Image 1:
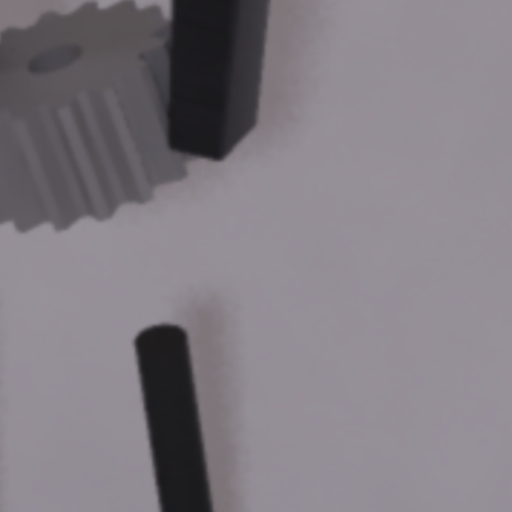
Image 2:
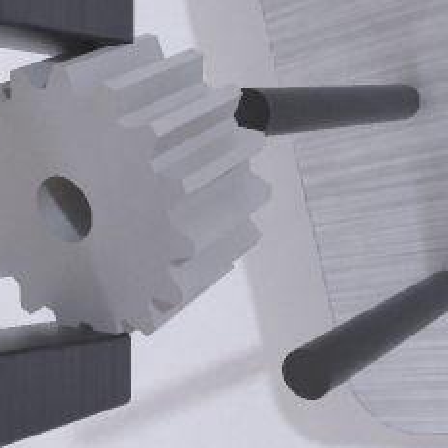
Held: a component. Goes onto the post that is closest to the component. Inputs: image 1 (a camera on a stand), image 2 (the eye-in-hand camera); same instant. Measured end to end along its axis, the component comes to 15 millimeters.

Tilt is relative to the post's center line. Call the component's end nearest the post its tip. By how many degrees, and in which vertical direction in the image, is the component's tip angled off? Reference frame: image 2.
13° up
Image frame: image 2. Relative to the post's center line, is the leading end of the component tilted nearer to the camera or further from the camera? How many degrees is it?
1 deg nearer
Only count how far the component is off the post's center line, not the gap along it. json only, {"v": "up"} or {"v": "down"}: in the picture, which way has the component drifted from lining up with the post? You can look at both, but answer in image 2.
{"v": "down"}
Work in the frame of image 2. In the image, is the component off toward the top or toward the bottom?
Bottom
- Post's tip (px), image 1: x=160, y=339
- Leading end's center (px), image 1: x=96, y=169
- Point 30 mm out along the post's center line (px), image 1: x=129, y=130
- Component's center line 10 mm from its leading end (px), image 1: x=69, y=96
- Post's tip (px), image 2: x=247, y=113
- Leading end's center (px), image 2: x=149, y=162
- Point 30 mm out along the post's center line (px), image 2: x=108, y=123
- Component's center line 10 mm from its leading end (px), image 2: x=95, y=192
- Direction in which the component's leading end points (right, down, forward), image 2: [0.64, -0.30, 0.71]
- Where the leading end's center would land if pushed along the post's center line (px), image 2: x=256, y=147
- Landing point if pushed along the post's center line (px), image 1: x=123, y=338
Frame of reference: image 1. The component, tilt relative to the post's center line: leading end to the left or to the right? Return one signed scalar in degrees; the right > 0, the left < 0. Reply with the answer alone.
11
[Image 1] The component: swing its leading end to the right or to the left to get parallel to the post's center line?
Left
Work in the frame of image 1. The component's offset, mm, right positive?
-4.5 mm
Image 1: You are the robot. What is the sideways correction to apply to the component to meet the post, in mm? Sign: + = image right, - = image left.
+4.5 mm
